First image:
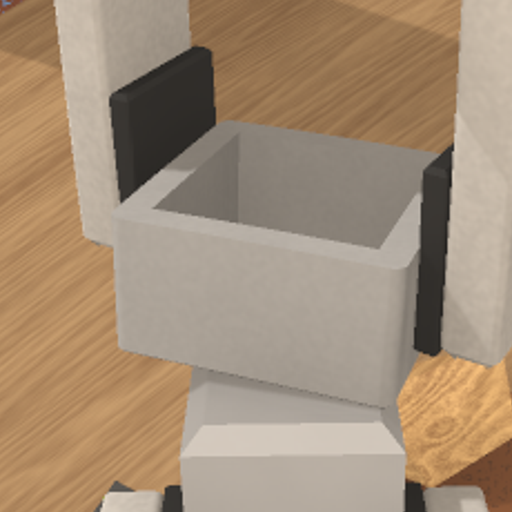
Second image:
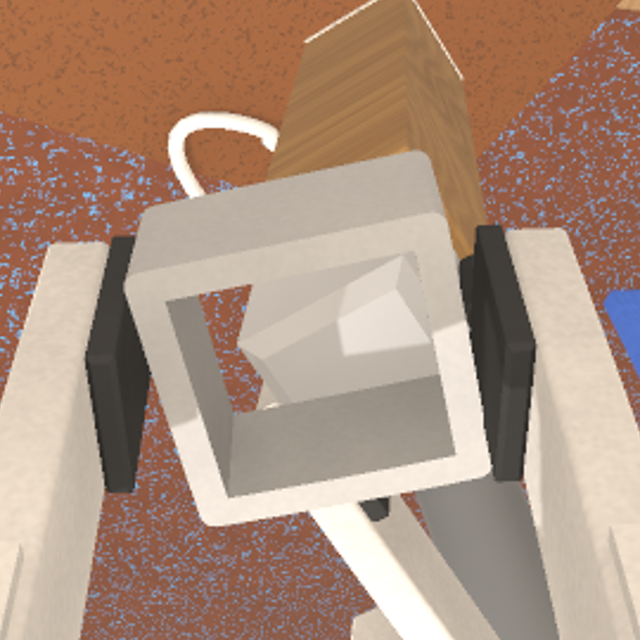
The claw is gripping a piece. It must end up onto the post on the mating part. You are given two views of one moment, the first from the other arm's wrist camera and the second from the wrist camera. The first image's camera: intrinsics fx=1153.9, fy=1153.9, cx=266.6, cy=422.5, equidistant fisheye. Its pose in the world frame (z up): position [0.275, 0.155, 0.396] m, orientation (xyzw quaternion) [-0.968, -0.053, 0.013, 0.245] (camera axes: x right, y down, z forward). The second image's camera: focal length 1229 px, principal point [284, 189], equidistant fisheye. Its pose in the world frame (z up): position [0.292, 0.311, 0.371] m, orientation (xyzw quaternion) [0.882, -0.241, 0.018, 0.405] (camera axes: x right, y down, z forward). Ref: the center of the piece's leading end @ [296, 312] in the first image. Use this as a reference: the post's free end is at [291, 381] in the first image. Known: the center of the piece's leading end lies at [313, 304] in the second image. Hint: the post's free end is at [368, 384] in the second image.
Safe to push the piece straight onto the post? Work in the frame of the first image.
Not yet. Tilt the piece's rear end 3 degrees to the left and 5 degrees further from the camera, pivoting on its leading end. Turn it 20 degrees anticlockwise, as seen from its rear end. Move the piece 0.6 mm to the left and 11.1 mm nearer to the camera. Then slide it straight on.
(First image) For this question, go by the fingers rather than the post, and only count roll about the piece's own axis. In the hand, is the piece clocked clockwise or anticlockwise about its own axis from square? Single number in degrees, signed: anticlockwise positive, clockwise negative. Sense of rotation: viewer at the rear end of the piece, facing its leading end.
11
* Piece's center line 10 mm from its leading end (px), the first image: [300, 221]
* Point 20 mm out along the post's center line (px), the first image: [288, 174]
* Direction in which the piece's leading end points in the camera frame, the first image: [-0.02, 0.82, 0.57]
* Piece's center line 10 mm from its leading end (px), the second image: [315, 358]
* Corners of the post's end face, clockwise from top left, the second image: [261, 359], [395, 288], [473, 407], [343, 471]
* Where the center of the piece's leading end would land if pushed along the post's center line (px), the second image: [314, 296]
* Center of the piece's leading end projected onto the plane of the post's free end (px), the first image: [296, 329]
